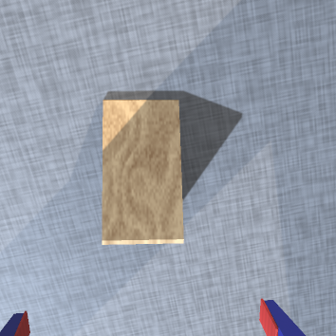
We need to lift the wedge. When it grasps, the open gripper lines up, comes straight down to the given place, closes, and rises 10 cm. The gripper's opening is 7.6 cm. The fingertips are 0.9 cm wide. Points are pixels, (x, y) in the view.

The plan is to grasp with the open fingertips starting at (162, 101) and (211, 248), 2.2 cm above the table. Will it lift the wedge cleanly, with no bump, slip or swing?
No.
